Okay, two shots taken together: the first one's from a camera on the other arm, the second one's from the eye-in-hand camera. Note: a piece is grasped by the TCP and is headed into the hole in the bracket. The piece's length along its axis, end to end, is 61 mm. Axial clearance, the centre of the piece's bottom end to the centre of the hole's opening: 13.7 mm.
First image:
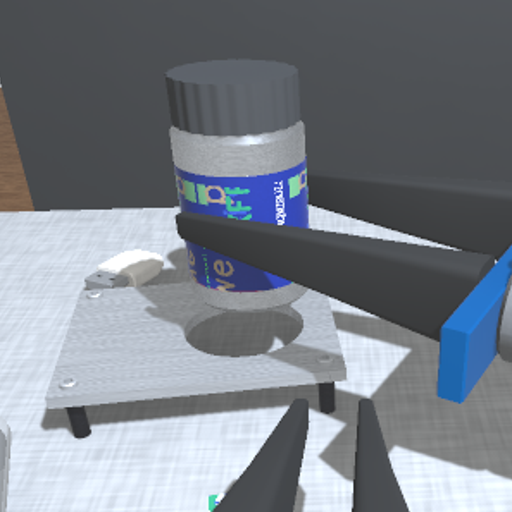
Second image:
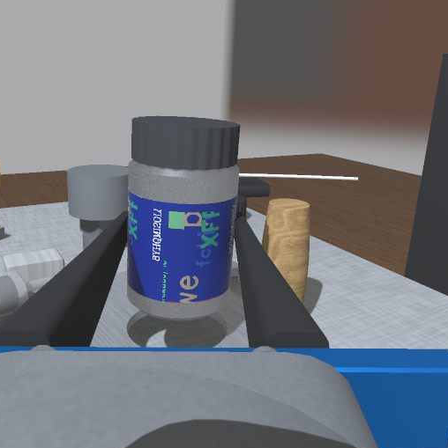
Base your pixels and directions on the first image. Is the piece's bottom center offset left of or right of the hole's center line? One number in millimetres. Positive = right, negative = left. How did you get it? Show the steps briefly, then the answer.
Bottom at (252, 289), hole at (244, 326)
Gap along the axis ≈ 13.7 mm
Pushed straight in, it lands at (256, 329)
Its miss has a component of 12.2 px right
Scale that way ≈ 3.25 px/mm
Offset = 12.2 / 3.25 = 3.8 mm
So: 3.8

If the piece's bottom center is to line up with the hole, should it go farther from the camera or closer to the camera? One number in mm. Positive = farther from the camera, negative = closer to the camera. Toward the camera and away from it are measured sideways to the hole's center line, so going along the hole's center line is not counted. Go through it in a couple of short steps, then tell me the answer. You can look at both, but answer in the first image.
The first image: bottom at (252, 289), hole at (244, 326)
The second image: bottom at (178, 297), hole at (177, 325)
Let g be the gap along the axis, d the offset away from the first image's camera, and s the offset to the right in the first image
s ≈ 3.8 mm
In the first image it looks 10.7 mm out along the axis: 0.88 g + 0.48 d = 10.7
In the second image it looks 0.0 mm across the axis (right is positive): 0.82 d + 0.58 s = 0.0
Solving: g = 13.6 mm, d = -2.7 mm
So: 2.7

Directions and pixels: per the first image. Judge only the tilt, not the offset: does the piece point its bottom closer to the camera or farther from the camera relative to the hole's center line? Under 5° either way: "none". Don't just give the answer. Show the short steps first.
If it were straight, the piece would be seen about 64° from end-on
It's seen about 65° from end-on
Its top leans 65 - 64 = 1° farther from the camera, so its bottom points closer to the camera
So: none
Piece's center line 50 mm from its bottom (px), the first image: (236, 116)
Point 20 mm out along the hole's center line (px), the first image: (237, 267)
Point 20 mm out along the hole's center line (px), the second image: (178, 276)
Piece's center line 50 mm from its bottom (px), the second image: (184, 156)
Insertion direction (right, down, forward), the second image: [-0.04, 0.96, 0.29]
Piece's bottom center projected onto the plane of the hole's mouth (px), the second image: (177, 332)
